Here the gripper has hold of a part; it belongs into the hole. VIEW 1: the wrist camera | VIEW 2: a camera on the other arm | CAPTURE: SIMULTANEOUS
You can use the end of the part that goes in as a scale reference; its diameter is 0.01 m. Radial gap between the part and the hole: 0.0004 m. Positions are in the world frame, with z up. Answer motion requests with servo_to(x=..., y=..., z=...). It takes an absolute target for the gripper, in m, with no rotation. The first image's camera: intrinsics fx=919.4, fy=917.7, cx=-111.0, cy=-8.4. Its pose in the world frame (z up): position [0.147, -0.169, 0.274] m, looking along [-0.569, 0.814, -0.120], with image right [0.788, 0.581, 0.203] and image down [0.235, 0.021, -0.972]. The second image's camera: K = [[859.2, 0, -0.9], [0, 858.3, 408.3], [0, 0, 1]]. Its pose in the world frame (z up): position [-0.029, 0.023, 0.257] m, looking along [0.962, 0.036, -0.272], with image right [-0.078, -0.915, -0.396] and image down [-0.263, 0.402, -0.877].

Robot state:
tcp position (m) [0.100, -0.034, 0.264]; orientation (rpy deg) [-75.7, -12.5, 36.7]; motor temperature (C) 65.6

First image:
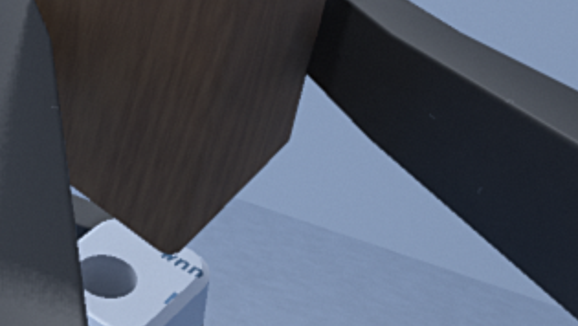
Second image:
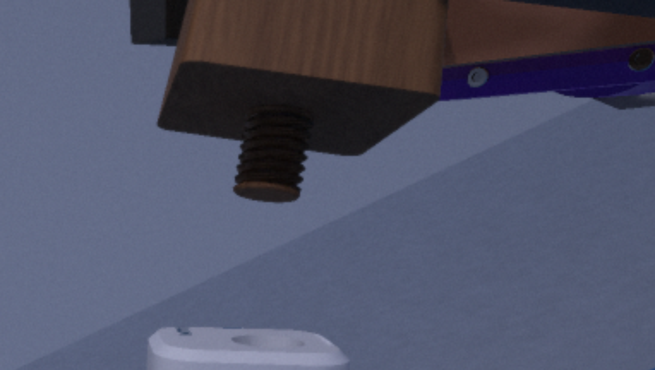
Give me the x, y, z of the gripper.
[0.100, -0.034, 0.264]
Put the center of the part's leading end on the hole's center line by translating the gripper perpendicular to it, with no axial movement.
servo_to(x=0.098, y=-0.035, z=0.263)
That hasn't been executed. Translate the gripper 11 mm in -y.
servo_to(x=0.100, y=-0.045, z=0.264)
